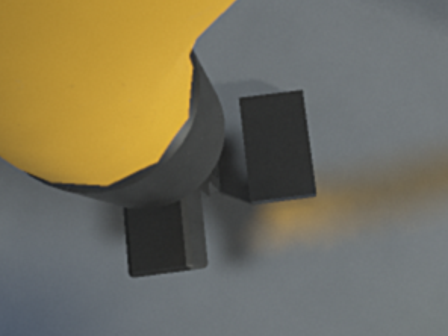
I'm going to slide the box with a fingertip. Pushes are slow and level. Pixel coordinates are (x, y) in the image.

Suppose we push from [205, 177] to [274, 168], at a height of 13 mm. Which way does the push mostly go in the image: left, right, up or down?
right

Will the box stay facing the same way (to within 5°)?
No.
